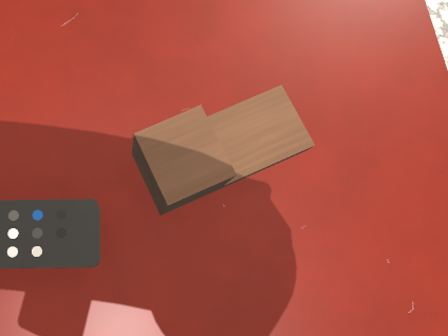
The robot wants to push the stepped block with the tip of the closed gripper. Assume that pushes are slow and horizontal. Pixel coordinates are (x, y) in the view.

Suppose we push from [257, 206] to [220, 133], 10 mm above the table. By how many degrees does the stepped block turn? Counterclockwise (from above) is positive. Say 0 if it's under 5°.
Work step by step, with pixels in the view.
In the view, it goes mostly up.
The center of mass is at [202, 154]. Projected to the push's height, it's at [200, 158].
The push's line passes right of the center of mass.
Pushing up, right of the center of mass, turns it counterclockwise.
Answer: 45
